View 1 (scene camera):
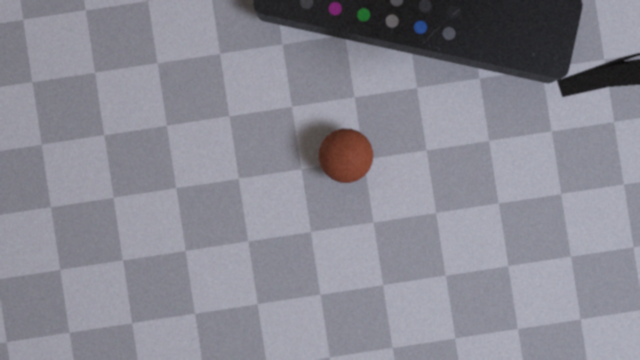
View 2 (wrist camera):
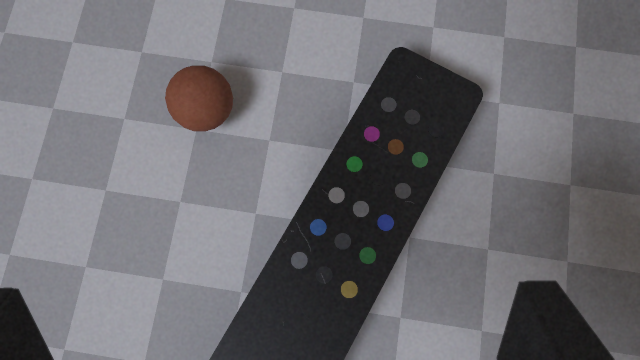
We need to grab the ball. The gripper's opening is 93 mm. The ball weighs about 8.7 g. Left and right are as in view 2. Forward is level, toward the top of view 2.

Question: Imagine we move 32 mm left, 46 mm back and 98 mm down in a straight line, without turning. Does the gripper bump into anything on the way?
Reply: No
